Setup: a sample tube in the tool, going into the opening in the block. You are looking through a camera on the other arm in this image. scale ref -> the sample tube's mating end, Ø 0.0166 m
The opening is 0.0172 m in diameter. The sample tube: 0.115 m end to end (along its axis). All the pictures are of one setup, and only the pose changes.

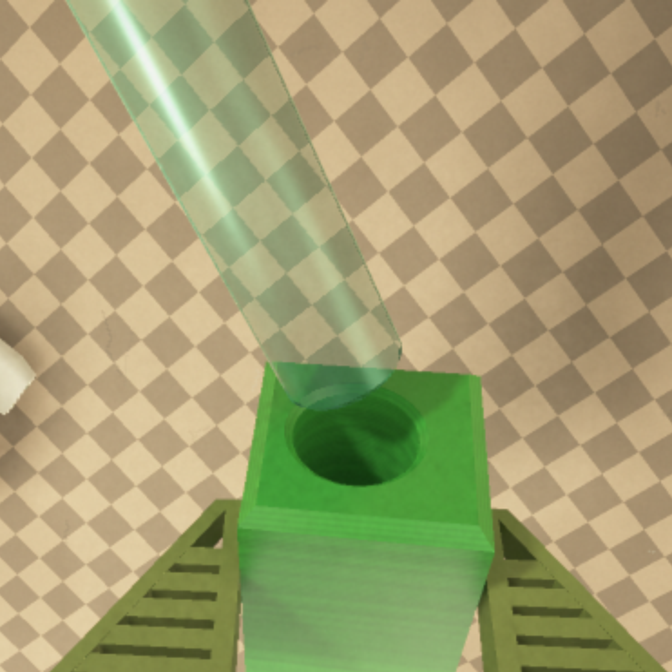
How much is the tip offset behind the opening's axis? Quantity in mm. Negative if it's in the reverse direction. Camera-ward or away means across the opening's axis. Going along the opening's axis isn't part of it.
5.2
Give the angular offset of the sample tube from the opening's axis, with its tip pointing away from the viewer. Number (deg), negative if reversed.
-7
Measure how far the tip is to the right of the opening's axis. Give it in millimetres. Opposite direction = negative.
-2.1

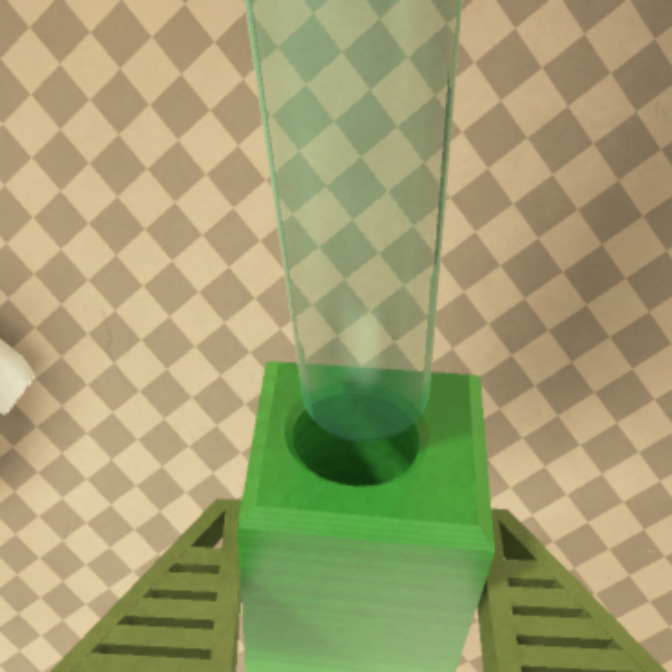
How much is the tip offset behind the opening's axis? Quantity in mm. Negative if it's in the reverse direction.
2.7
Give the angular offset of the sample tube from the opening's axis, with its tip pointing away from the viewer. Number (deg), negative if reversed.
12
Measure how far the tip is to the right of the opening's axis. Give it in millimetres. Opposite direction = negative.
0.6

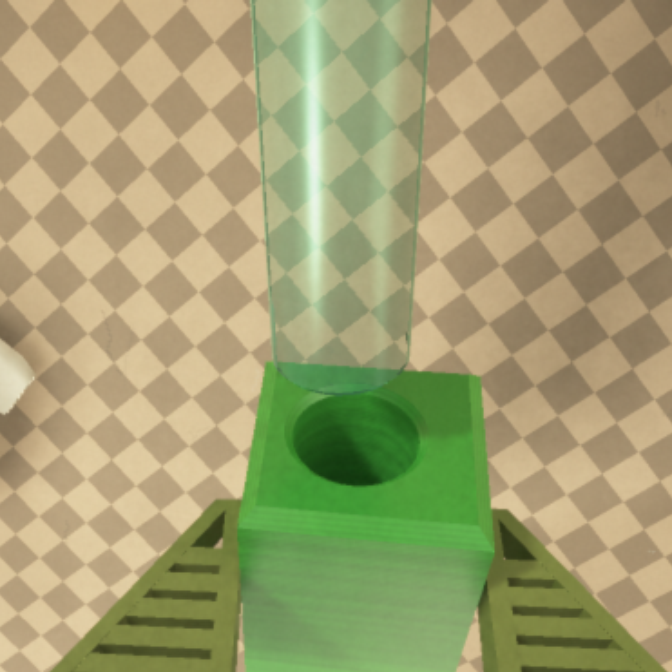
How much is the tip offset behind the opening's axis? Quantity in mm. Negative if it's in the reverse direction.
-1.2
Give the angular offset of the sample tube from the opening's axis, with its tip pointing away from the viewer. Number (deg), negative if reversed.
-8
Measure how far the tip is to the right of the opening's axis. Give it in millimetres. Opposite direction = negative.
-2.8

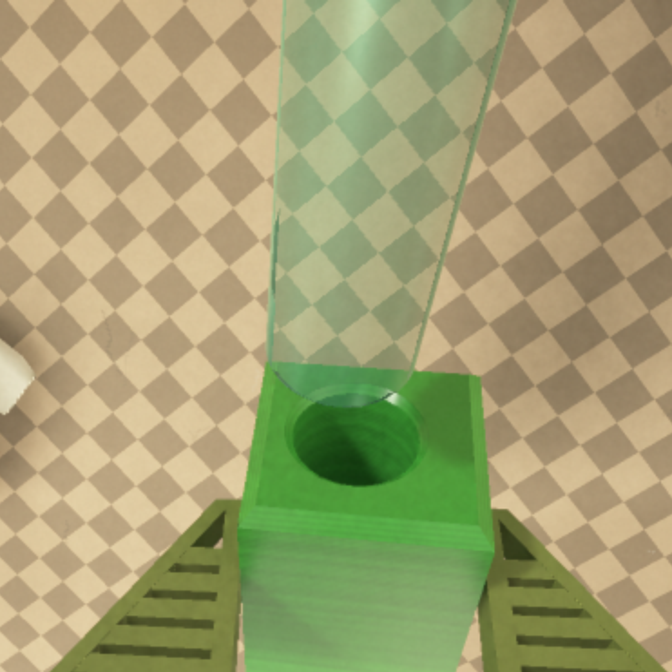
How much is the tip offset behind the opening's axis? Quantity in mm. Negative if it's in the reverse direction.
-7.8
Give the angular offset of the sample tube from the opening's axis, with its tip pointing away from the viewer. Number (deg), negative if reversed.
8
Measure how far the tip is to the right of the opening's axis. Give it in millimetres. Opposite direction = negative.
-2.8

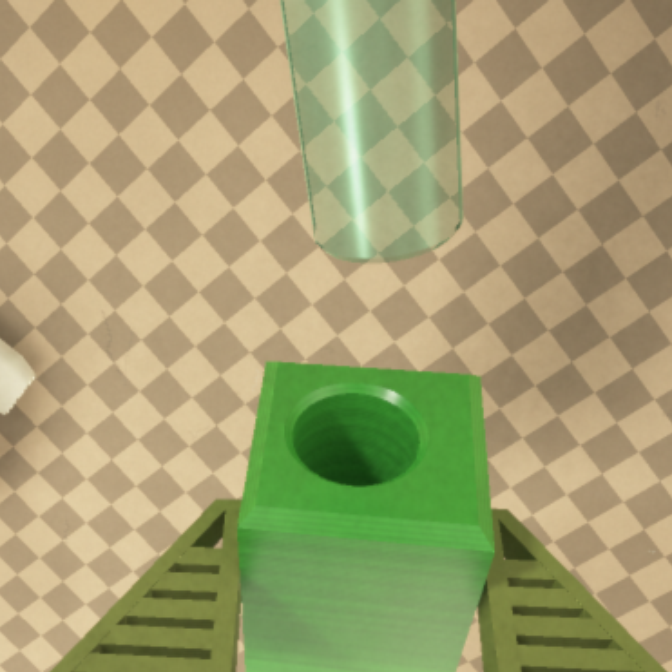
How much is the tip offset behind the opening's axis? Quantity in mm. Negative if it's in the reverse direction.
4.6
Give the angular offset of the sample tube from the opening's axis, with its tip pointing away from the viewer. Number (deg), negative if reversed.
-9
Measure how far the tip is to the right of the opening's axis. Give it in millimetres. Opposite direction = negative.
1.3

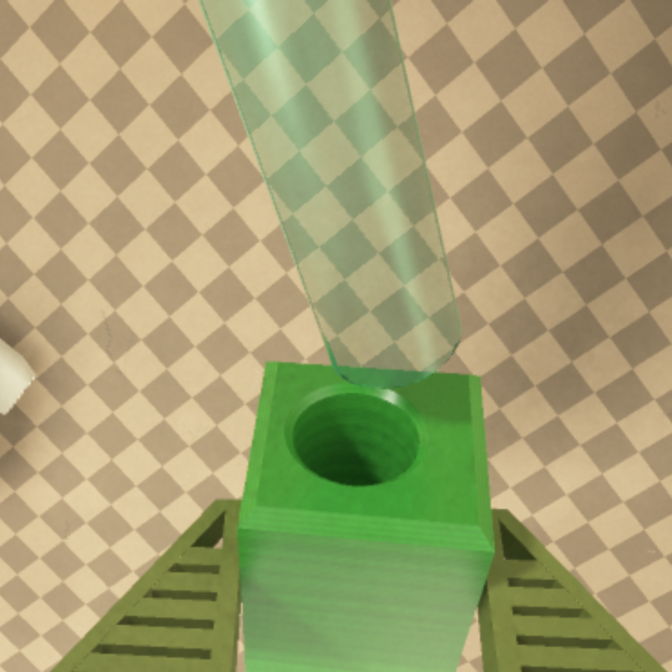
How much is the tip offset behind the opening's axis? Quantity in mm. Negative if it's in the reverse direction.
3.9
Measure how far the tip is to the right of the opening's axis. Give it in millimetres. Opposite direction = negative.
3.8

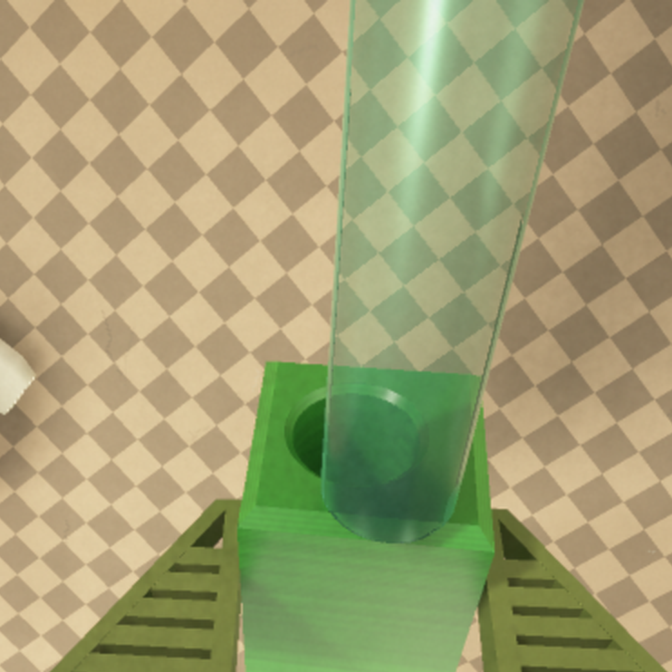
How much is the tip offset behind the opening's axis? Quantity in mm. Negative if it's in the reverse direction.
-10.3
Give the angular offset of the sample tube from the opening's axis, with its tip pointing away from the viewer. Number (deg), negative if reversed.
1
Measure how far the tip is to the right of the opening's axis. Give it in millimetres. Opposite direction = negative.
4.9

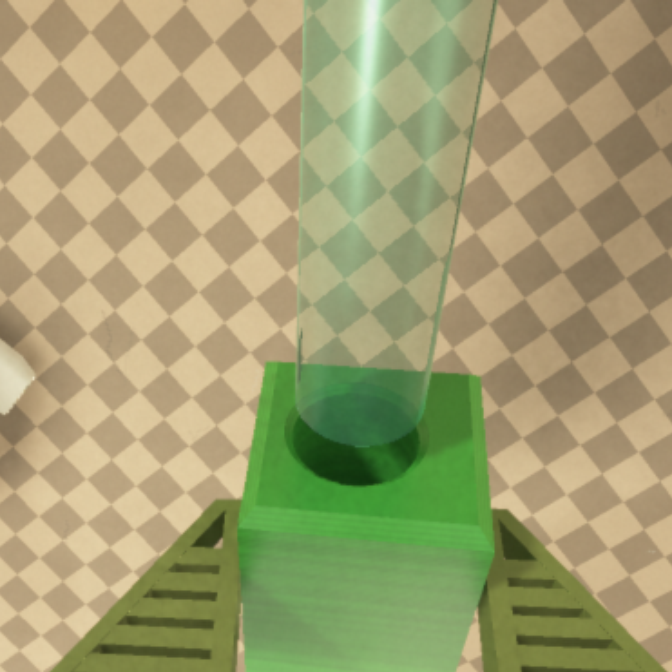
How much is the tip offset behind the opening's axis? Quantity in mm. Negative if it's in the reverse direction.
0.0
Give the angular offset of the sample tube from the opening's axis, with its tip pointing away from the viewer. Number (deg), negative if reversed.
0
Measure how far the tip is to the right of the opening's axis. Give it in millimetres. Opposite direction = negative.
0.0
